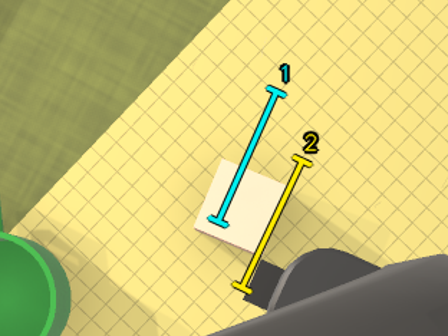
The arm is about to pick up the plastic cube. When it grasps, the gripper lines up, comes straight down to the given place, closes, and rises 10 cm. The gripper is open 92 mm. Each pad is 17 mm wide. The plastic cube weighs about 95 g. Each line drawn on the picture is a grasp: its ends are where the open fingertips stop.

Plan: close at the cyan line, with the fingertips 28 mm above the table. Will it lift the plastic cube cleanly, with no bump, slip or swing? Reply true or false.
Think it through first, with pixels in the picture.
Open fingertips: [218, 221] and [276, 91]
Way in: a finger hits the plastic cube at [228, 228].
Answer: false
